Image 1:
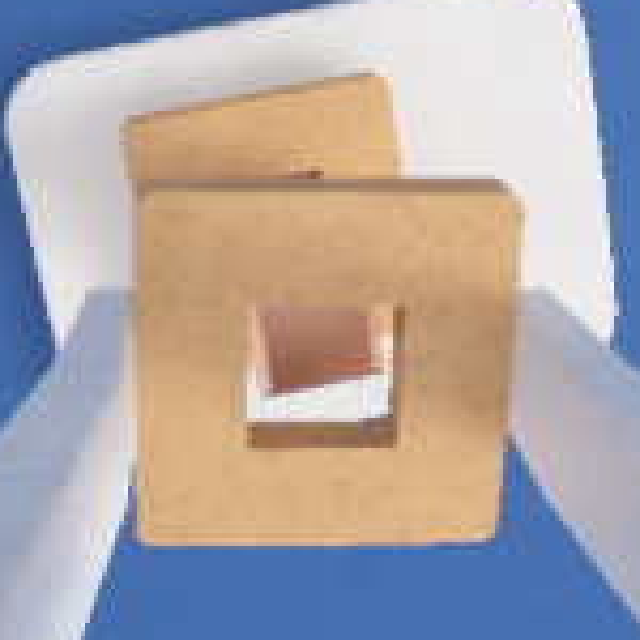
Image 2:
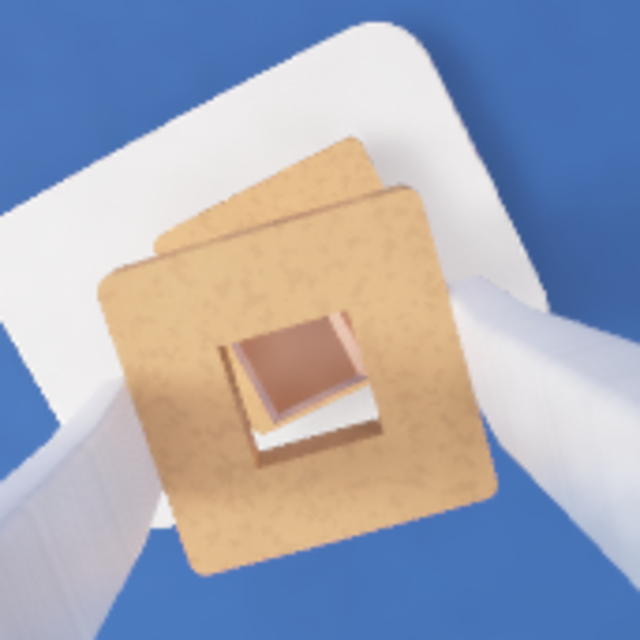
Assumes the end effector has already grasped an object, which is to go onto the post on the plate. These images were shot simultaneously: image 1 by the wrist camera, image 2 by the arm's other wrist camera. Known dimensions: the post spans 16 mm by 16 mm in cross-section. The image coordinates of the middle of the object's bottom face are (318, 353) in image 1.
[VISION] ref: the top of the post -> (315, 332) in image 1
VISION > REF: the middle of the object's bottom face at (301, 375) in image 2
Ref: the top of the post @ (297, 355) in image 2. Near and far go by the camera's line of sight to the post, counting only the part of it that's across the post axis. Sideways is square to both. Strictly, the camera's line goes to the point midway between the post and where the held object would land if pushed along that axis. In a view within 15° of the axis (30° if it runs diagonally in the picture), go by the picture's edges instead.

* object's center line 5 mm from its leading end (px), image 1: (323, 370)
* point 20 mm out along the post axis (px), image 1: (338, 394)
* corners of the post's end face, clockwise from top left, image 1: (253, 293), (358, 272), (374, 369), (272, 390)
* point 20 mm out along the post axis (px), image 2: (291, 395)
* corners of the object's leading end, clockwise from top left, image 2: (102, 271), (412, 180), (491, 475), (200, 555)
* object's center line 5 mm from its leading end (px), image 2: (301, 385)
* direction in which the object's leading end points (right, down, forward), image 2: [0.00, -0.26, 0.97]
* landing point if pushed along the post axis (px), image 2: (303, 358)
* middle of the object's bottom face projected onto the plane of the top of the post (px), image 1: (309, 327)
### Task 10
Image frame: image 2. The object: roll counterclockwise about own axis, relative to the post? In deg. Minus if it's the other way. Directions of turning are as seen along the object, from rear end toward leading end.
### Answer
-11
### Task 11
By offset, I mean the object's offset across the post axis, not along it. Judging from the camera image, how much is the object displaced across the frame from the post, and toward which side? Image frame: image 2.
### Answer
0.9 mm toward the right
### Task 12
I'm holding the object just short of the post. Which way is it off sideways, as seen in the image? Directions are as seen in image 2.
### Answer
Right.
